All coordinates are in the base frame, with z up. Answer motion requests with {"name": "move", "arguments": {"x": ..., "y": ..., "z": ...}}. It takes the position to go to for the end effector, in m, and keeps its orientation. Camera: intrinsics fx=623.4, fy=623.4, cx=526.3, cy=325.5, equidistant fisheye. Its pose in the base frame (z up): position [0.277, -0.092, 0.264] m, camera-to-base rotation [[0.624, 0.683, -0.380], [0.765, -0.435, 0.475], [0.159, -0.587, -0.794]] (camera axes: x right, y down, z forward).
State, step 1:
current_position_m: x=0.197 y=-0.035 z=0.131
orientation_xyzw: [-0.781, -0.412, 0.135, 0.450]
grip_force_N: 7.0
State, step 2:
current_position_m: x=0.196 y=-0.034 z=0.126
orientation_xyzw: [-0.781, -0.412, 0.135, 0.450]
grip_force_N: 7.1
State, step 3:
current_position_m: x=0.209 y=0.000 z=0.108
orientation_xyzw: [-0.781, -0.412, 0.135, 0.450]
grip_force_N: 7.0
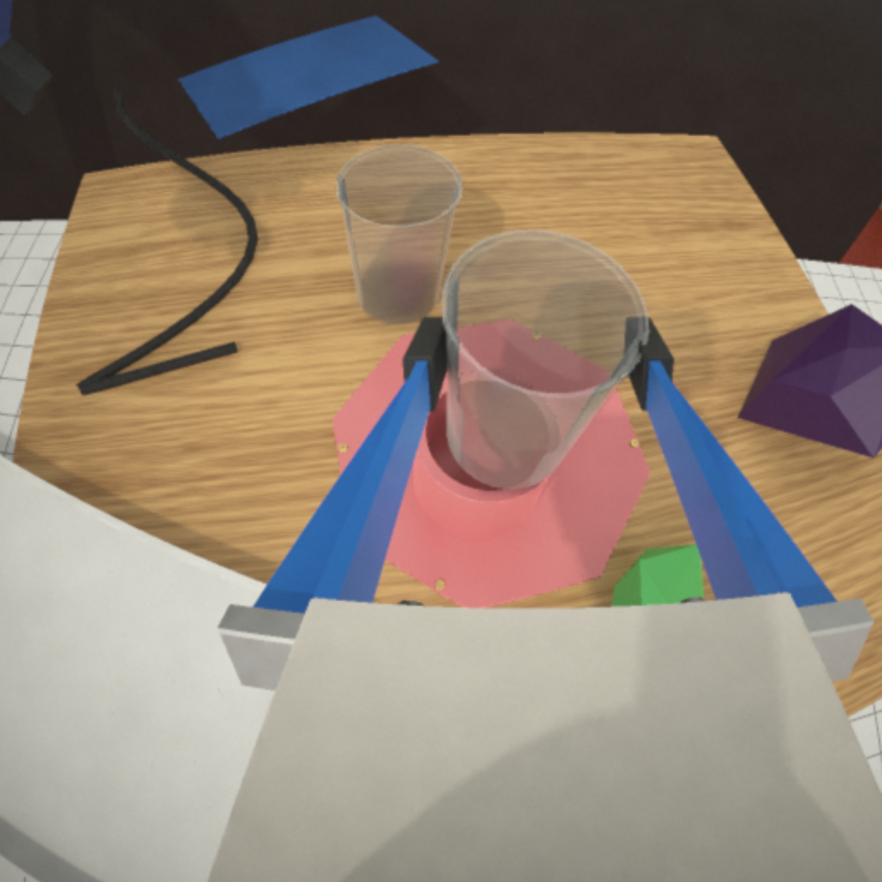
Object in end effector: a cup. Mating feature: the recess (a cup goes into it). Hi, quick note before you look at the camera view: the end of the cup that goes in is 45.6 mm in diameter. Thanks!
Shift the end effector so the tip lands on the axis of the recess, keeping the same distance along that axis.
{"name": "move", "arguments": {"x": 0.202, "y": -0.003, "z": 0.108}}
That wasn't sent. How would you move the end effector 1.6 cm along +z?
{"name": "move", "arguments": {"x": 0.209, "y": 0.000, "z": 0.124}}
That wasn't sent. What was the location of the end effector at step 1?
x=0.197 y=-0.035 z=0.131
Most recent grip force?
7.0 N
